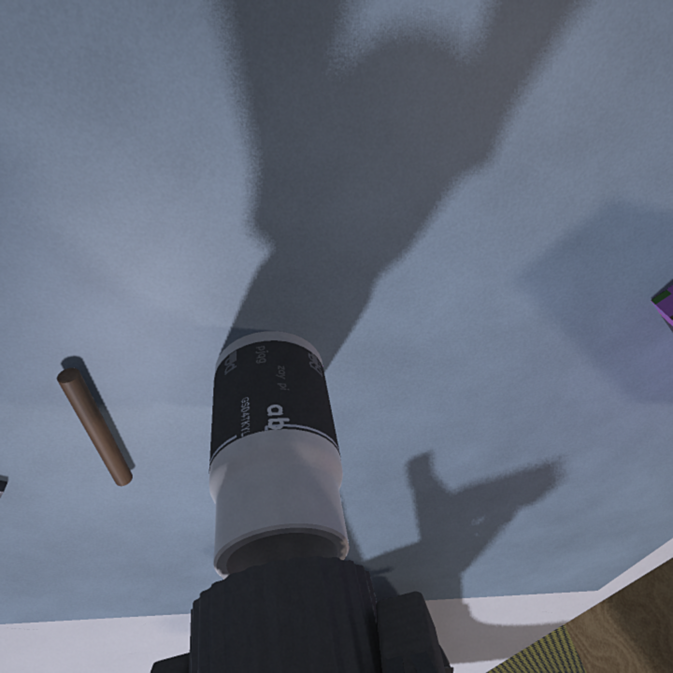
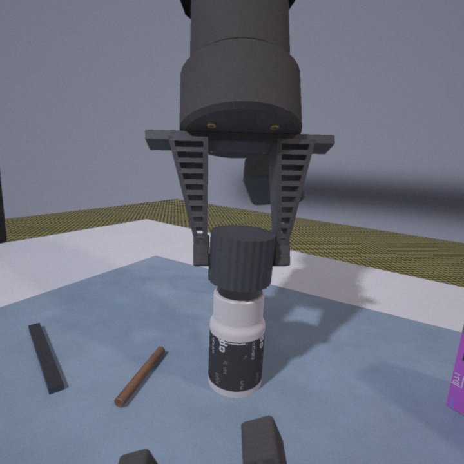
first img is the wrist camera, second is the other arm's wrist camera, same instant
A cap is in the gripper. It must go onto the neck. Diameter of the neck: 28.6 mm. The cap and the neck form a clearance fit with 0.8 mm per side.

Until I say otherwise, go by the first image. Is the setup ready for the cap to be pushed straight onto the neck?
Yes. It's lined up and straight, so guide it straight on.

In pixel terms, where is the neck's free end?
(283, 560)

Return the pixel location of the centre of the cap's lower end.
(284, 598)

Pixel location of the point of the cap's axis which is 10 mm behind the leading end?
(290, 656)

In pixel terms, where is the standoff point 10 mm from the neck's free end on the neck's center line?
(286, 611)

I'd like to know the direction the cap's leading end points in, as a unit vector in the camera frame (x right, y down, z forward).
[-0.19, -0.65, 0.73]

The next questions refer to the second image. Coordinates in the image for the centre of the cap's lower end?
(239, 278)

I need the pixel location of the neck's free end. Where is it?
(239, 292)

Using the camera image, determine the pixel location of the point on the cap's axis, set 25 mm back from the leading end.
(243, 236)

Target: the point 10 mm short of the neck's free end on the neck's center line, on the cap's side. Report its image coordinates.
(239, 275)

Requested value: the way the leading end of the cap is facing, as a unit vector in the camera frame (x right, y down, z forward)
[-0.07, 0.97, 0.25]

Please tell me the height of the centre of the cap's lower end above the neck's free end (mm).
7.7 mm

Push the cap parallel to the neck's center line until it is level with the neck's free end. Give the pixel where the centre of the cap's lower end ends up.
(238, 291)

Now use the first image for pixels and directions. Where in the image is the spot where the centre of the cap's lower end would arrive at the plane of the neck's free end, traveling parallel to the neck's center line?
(281, 559)
